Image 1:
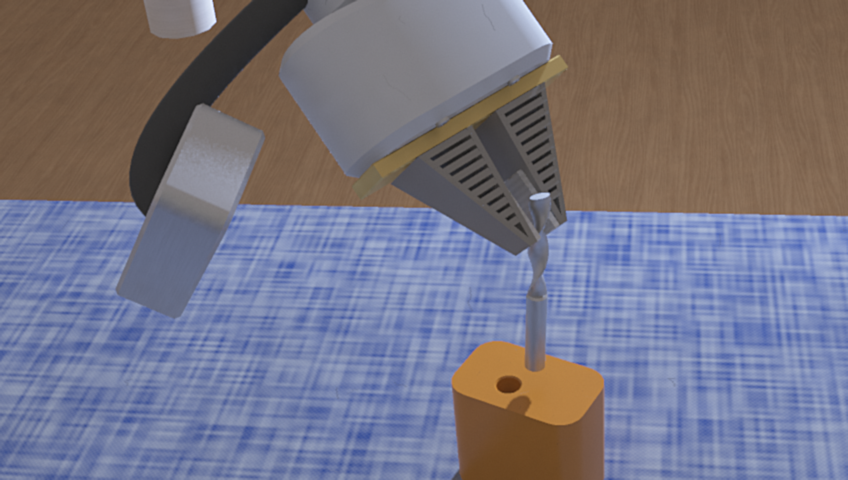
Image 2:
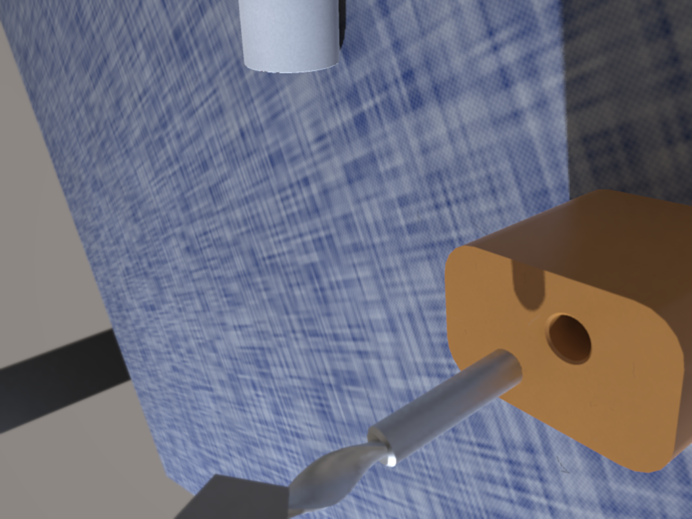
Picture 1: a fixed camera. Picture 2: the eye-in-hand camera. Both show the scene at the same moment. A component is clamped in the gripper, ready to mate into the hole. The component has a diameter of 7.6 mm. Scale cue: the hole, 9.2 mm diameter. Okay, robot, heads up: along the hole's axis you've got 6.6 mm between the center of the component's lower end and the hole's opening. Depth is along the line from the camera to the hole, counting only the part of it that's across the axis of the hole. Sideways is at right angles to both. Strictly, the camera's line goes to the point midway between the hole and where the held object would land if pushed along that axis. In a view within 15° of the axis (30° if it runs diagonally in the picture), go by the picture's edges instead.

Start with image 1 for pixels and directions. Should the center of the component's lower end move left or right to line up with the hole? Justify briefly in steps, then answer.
Leading end at (534,367), hole at (508,384)
Gap along the axis ≈ 6.6 mm
Pushed straight in, it lands at (535,380)
Its miss has a component of 27.1 px right
Scale that way ≈ 2.7 px/mm
Offset = 27.1 / 2.7 = 10.0 mm
Final answer: left

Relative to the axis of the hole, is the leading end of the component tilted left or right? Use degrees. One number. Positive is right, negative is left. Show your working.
Leading end at (534,367)
50 mm back along its center line: (538,252)
If it were straight, that would be at (529,255)
The difference has a component of 8.7 px right
At about 2.89 px/mm, that's 8.7 / 2.89 = 3.0 mm
Its rear end leans asin(3.0 / 50) = 3° that way, so its leading end points left
Final answer: -3

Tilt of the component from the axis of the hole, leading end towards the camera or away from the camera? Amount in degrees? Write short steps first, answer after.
If it were straight, the component would be seen about 50° from end-on
It's seen about 53° from end-on
Its rear end leans 53 - 50 = 3° away from the camera, so its leading end points towards the camera
Final answer: 3° towards

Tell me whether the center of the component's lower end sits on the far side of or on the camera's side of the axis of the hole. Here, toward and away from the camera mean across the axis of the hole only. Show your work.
Image 1: leading end at (534,367), hole at (508,384)
Image 2: leading end at (510,364), hole at (567,338)
Let g be the gap along the axis, d the offset away from image 1's camera, and s the offset to the right in image 1
s ≈ 10.1 mm
In image 1 it looks 5.8 mm out along the axis: 0.76 g + 0.65 d - 0.01 s = 5.8
In image 2 it looks -1.3 mm across the axis (down is positive): 0.96 d - 0.27 s = -1.3
Solving: g = 6.5 mm, d = 1.5 mm
Final answer: far side
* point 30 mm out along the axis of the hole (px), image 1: (504,320)
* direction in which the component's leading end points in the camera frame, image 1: [0.02, 0.85, 0.52]
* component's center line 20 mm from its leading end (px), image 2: (432,413)
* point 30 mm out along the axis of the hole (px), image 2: (451,407)
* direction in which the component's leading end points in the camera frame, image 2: [0.81, -0.36, 0.46]
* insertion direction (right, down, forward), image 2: [0.80, -0.31, 0.51]
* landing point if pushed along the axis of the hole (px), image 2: (532,351)

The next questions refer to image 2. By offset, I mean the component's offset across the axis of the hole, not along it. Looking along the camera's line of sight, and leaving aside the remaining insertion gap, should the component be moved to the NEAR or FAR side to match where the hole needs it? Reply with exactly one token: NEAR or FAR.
NEAR

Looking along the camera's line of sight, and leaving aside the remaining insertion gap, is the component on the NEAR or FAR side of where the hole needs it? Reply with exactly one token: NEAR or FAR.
FAR

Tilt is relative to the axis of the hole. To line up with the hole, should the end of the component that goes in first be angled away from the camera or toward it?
away

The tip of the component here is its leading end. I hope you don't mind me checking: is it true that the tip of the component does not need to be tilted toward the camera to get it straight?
Yes
